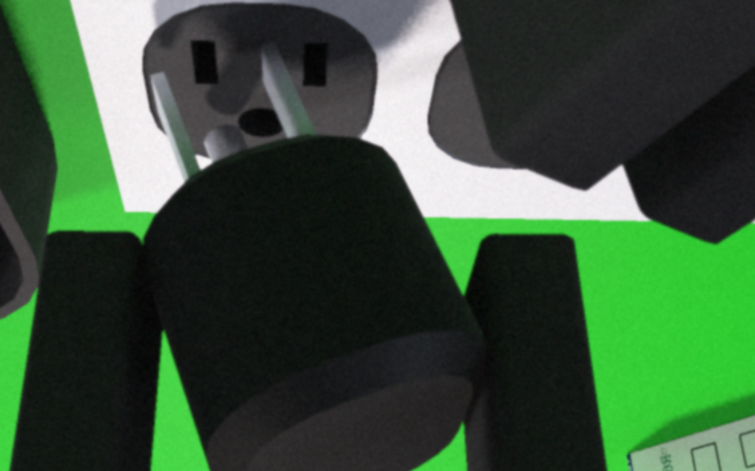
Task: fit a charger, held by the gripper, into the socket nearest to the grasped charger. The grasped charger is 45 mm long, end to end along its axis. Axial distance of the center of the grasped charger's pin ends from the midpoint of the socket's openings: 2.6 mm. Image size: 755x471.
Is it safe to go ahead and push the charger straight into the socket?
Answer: No. Swing the charger's rear end 20° to the left and 3° further from the camera, pivoting on its leading end. Shift the charger 5 mm to the right and 1 mm further from the camera. Then push it straight in.
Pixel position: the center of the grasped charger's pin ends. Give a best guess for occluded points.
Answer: x=217, y=104
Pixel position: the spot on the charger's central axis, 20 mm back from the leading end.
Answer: x=273, y=240
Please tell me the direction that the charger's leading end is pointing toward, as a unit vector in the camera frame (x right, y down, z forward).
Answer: [-0.35, -0.82, 0.46]
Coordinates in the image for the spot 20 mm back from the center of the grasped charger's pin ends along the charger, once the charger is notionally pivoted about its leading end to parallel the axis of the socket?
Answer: x=208, y=251
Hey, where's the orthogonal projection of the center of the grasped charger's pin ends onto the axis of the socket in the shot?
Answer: x=260, y=109
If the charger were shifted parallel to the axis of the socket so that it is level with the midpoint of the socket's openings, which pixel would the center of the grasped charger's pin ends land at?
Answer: x=219, y=86
